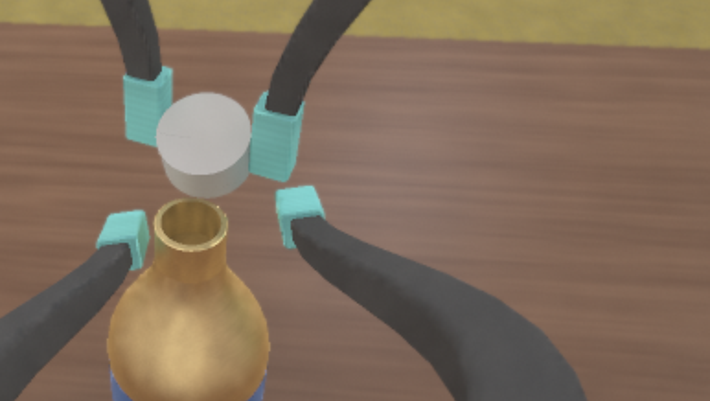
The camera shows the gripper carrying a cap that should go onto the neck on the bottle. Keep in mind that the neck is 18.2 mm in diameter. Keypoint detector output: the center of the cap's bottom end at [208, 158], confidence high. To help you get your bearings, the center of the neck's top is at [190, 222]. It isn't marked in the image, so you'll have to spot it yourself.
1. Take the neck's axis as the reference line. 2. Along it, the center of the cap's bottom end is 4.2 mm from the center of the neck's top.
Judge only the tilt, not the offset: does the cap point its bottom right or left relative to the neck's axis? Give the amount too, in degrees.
7° right

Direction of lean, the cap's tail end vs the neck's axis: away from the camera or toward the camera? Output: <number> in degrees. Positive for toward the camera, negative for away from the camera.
19

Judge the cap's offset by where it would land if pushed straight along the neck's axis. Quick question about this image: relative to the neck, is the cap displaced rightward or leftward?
It's displaced rightward.

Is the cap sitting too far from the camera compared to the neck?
Yes

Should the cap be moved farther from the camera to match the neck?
No

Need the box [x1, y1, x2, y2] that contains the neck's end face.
[154, 196, 228, 250]

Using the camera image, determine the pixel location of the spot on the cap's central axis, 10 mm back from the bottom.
[204, 138]

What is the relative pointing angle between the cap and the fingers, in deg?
21

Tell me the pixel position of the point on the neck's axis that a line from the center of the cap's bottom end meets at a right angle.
[191, 210]

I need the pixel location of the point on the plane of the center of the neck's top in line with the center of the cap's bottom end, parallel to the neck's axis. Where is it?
[208, 170]

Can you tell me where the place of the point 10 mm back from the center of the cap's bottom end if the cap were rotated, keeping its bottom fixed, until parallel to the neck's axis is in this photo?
[209, 128]
